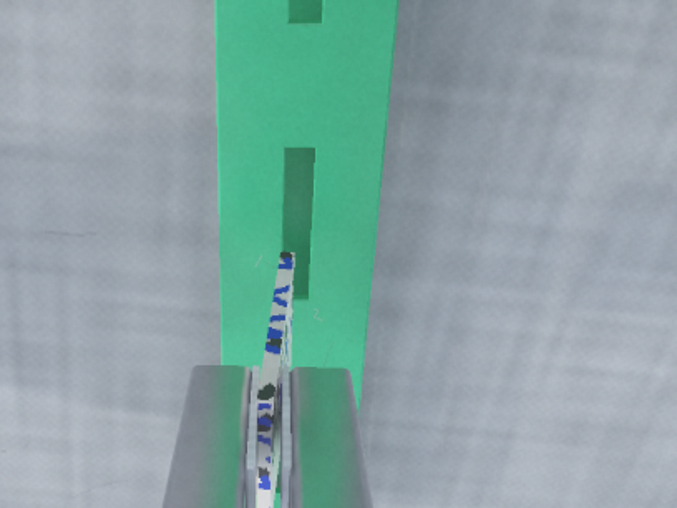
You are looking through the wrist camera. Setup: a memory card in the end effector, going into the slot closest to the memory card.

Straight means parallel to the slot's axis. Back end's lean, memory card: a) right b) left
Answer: b

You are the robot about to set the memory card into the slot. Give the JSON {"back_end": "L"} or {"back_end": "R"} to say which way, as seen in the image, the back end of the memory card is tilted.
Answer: {"back_end": "L"}

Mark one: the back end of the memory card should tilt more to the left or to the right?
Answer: right

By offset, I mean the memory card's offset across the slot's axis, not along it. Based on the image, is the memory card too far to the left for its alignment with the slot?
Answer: Yes

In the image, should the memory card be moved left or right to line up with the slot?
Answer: Right

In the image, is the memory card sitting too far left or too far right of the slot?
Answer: Left

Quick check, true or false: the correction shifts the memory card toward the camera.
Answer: True

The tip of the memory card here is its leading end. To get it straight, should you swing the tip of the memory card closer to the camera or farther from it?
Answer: farther
